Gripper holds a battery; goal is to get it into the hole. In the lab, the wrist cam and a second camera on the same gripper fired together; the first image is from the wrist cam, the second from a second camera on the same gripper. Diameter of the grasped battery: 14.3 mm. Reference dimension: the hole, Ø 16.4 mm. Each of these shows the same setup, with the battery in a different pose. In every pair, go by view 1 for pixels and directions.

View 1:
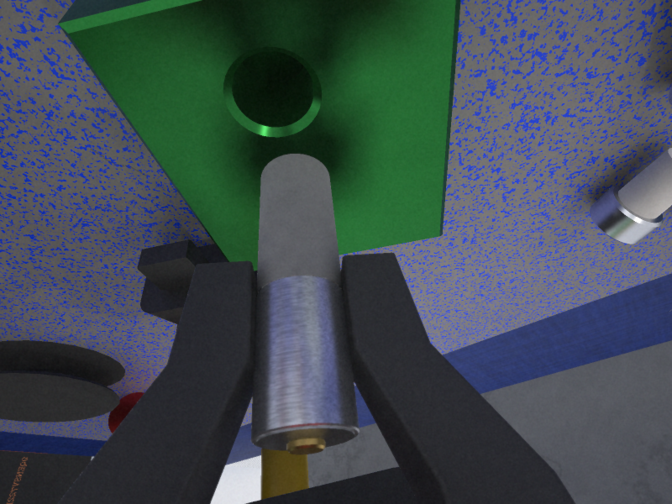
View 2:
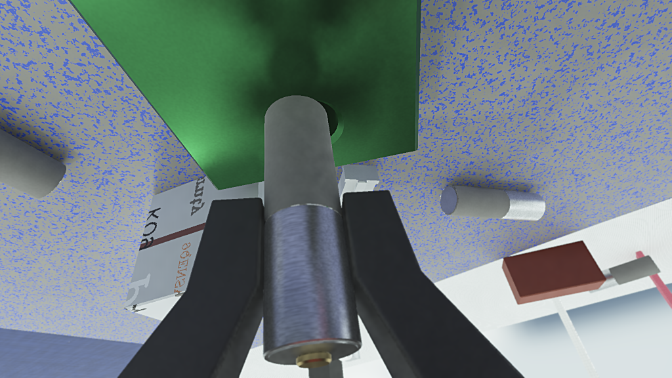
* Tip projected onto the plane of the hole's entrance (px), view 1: (293, 147)
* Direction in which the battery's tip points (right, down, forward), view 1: [-0.09, -0.80, 0.60]

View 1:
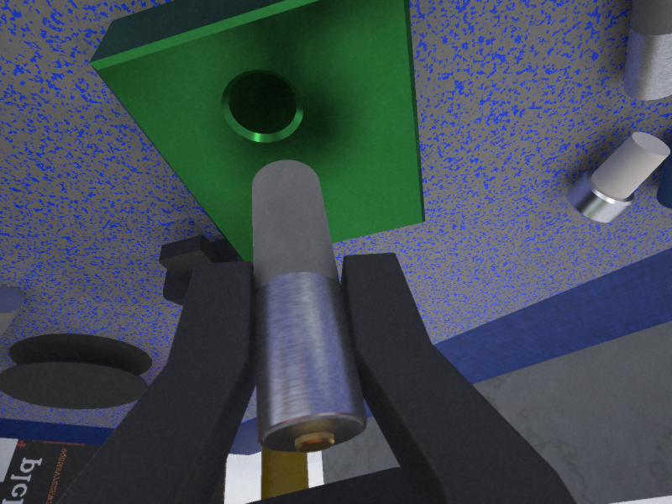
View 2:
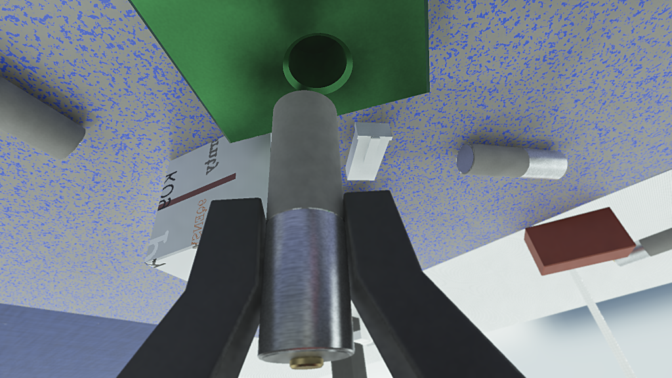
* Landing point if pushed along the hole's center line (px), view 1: (283, 121)
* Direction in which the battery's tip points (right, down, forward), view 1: [-0.15, -0.75, 0.65]

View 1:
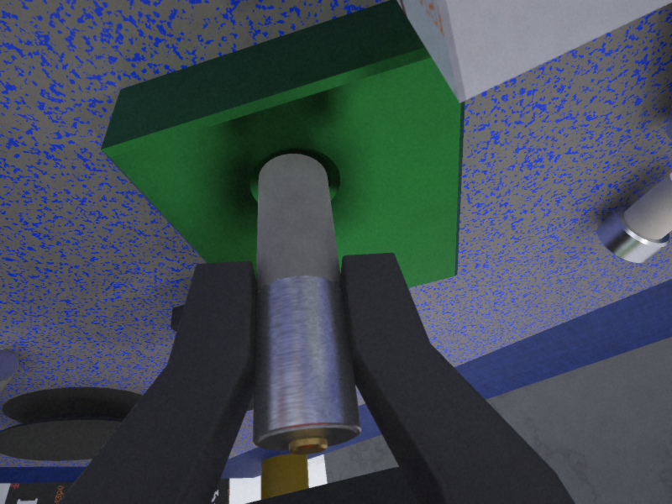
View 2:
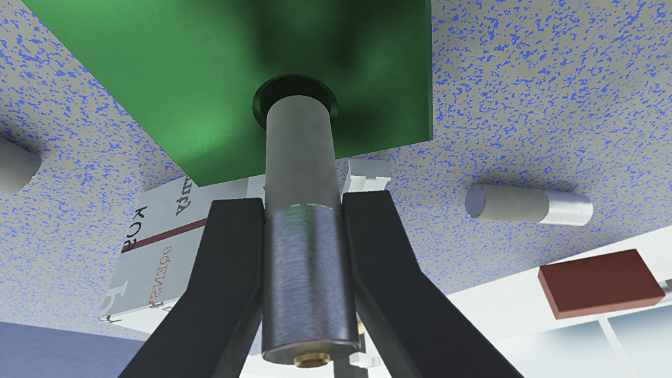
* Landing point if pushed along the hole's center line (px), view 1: (292, 177)
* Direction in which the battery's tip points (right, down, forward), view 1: [-0.10, -0.80, 0.60]

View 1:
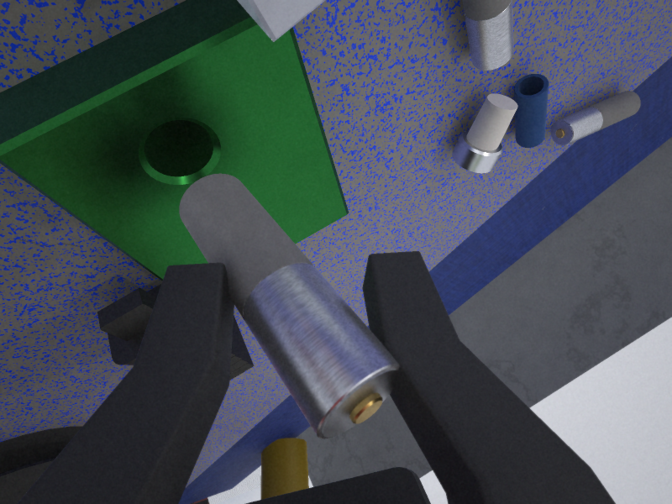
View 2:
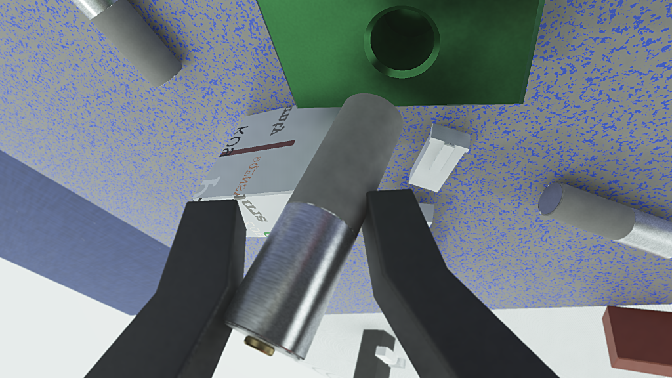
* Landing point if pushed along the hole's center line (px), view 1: (184, 137)
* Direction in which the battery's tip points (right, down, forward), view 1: [-0.57, -0.60, 0.56]
